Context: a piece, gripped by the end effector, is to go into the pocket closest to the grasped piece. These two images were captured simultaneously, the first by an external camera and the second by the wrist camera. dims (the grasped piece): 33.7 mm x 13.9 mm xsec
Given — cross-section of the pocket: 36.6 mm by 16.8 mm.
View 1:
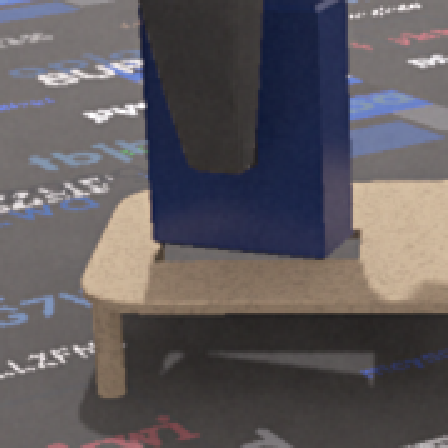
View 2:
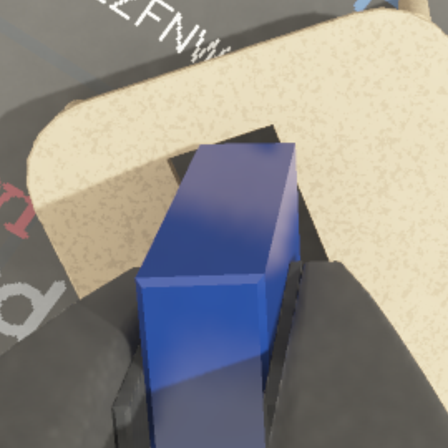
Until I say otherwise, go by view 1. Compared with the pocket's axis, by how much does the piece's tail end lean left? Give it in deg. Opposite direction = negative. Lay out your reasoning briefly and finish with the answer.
Leading end at (252, 241)
10 mm back along its center line: (249, 188)
If it were straight, that would be at (249, 188)
The difference has a component of 0.0 px left
At about 5.58 px/mm, that's 0.0 / 5.58 = 0.0 mm
Its tail end leans asin(0.0 / 10) = 0° that way
=> 0
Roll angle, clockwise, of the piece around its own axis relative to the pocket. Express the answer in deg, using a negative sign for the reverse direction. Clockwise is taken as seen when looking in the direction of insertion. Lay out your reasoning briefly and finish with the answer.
Across its leading end, its midline runs from (172, 233) to (335, 249)
Matched to the pocket, that would run from (164, 242) to (341, 240)
So it's rolled about 19° clockwise
=> 19
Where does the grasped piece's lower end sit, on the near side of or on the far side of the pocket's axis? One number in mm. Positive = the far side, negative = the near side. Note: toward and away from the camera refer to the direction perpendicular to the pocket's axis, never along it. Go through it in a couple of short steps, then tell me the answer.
View 1: leading end at (252, 241), pocket at (259, 245)
View 2: leading end at (253, 244), pocket at (264, 245)
Let g be the gap along the axis, d the offset away from view 1's camera, and s the offset to the right in view 1
s ≈ -1.3 mm
In view 1 it looks 0.7 mm out along the axis: 0.95 g + 0.32 d = 0.7
In view 2 it looks -1.6 mm across the axis (right is positive): 0.78 d + 0.63 s = -1.6
Solving: g = 1.1 mm, d = -1.0 mm
=> -1.0
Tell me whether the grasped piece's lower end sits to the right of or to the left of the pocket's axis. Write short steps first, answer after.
Leading end at (252, 241), pocket at (259, 245)
Gap along the axis ≈ 1.1 mm
Pushed straight in, it lands at (252, 247)
Its miss has a component of 7.1 px left
Scale that way ≈ 5.52 px/mm
Offset = 7.1 / 5.52 = 1.3 mm
=> Left
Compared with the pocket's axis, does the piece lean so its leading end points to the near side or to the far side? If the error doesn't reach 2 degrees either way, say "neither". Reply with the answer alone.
neither
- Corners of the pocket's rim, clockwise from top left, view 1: (165, 231), (362, 229), (360, 259), (154, 261)
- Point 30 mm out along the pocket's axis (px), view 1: (252, 85)
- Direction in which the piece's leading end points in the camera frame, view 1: [0.07, 0.96, 0.28]
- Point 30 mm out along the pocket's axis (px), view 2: (240, 344)
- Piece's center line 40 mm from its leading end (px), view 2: (215, 386)
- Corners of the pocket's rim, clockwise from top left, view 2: (166, 159), (273, 123), (356, 325), (256, 358)
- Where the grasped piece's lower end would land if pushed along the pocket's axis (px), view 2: (254, 241)
